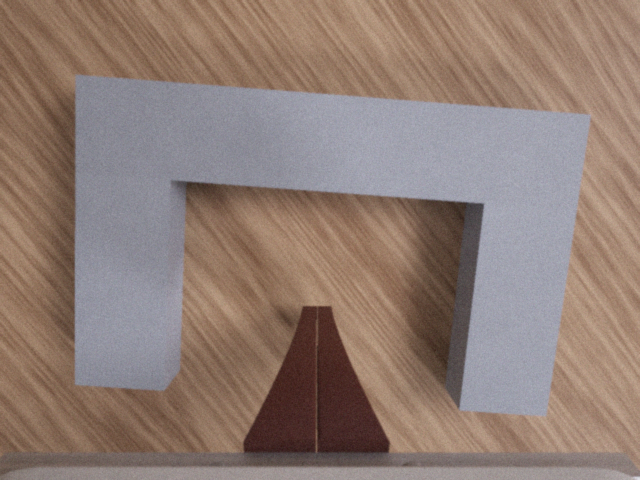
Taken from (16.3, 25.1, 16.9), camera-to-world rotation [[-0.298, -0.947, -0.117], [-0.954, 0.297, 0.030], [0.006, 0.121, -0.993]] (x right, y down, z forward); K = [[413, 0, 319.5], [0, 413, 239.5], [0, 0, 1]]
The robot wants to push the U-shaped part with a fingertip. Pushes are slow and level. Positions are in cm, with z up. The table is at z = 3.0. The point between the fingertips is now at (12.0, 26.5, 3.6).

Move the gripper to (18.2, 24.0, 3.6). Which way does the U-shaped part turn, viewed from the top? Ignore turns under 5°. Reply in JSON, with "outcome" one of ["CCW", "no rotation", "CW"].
{"outcome": "no rotation"}

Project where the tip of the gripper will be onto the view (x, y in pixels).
(334, 120)

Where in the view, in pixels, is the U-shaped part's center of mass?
(325, 216)

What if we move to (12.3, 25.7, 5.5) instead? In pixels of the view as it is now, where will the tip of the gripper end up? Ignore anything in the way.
(338, 328)

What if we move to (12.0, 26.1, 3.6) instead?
(328, 322)
